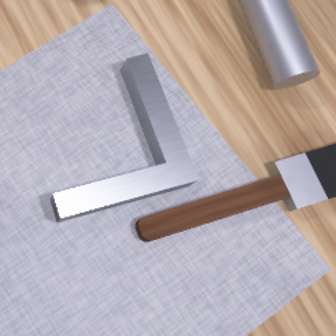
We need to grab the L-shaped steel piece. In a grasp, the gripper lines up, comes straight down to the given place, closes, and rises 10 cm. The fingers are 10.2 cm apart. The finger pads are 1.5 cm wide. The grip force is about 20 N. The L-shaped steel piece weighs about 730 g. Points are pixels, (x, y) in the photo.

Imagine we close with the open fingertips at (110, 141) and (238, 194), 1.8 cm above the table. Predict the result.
It's held firmly, and lifts cleanly.
